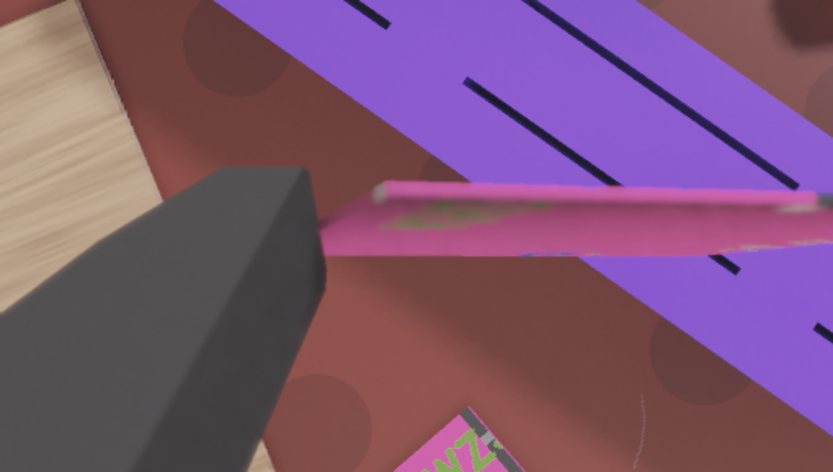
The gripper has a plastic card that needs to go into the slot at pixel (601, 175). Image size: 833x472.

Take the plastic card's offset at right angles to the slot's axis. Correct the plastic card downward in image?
No
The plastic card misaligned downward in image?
Yes
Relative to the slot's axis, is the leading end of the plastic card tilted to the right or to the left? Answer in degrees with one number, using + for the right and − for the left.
-23
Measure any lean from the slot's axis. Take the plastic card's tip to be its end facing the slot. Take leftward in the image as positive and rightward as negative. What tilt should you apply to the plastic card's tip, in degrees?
-23°
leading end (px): (495, 252)
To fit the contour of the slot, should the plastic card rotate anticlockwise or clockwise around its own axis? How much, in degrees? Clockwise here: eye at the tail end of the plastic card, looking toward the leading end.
35 degrees clockwise
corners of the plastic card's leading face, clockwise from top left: (284, 247), (681, 250), (682, 256), (284, 255)
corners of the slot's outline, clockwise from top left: (471, 78), (737, 265), (732, 273), (465, 86)
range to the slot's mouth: 20.6 cm
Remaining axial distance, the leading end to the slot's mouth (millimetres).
Can't tell exactly when looking along the axis: roughly 31 to 52 mm. A look from the side would help.
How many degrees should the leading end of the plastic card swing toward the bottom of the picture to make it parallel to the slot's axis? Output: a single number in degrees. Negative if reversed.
-3
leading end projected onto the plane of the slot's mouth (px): (541, 246)
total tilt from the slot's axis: 23 degrees
